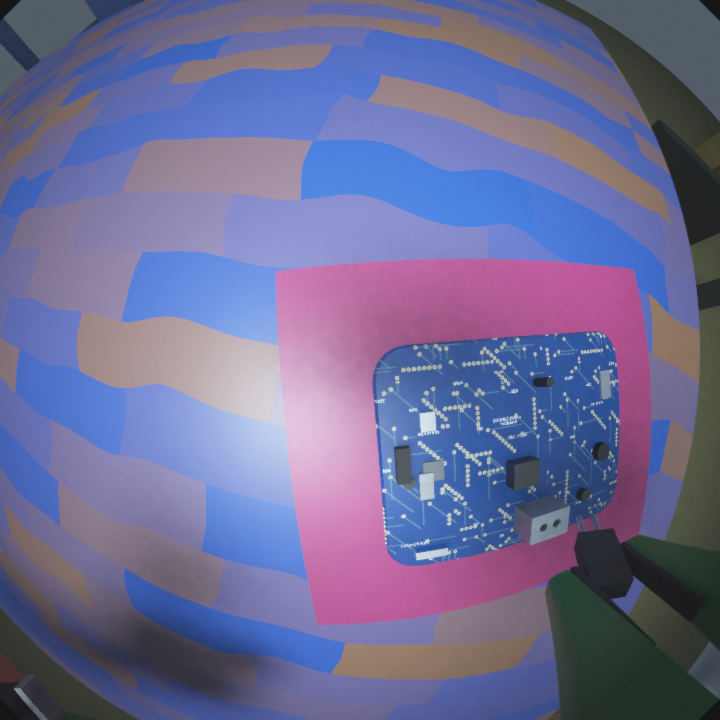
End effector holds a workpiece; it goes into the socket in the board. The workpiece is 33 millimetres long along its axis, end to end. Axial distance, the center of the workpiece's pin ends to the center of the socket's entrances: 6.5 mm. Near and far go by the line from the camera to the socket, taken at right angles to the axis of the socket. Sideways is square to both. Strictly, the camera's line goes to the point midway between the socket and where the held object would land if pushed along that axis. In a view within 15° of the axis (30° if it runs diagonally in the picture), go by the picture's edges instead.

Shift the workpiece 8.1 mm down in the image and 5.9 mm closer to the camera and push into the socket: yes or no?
No. Swing the workpiece's rear end 23° up in the image and 16° farther from the camera, pivoting on its tip. Then make that move, and guide it straight in.

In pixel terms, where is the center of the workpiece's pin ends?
(586, 517)

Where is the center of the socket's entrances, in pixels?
(550, 525)

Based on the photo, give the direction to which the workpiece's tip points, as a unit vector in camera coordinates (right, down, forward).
[0.41, -0.11, 0.90]

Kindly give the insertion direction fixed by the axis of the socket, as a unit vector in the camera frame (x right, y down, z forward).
[-0.02, 0.07, 1.00]

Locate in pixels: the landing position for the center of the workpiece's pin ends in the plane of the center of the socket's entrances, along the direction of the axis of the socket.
(574, 510)

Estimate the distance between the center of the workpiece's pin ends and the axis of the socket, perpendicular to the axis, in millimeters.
10.0 mm
